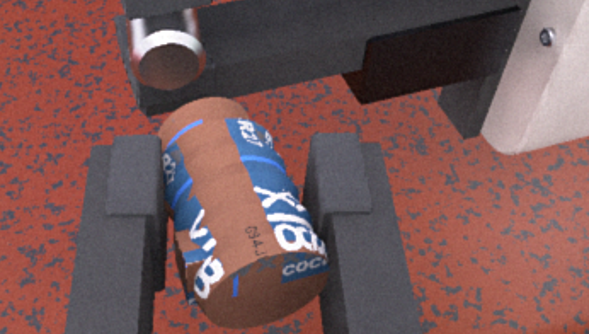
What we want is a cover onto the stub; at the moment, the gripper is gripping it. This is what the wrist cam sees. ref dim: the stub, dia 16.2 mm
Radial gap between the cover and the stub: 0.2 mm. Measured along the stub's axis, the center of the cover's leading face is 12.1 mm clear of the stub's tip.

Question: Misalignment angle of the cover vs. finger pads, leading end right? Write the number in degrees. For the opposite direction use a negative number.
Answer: -17
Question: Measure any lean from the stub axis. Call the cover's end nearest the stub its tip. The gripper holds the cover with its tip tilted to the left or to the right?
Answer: The tip is tilted to the left.
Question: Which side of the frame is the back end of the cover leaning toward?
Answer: Right
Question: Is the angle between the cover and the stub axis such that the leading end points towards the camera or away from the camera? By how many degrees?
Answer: towards, 1 degree
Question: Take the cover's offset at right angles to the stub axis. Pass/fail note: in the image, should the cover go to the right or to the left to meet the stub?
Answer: To the left
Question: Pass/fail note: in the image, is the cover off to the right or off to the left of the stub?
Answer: Off to the right
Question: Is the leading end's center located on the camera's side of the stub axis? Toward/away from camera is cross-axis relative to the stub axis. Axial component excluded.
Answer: no
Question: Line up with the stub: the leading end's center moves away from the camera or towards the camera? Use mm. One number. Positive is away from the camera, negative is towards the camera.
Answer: -8.9
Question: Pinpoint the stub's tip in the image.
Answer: (169, 66)
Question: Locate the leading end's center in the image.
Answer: (202, 132)
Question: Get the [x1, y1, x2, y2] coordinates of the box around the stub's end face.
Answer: [138, 42, 199, 89]
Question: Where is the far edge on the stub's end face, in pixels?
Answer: (173, 89)
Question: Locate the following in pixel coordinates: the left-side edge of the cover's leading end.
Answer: (156, 146)
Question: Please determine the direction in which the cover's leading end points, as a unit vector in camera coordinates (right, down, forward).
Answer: [-0.30, -0.73, 0.61]
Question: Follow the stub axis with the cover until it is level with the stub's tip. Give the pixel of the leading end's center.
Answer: (195, 94)
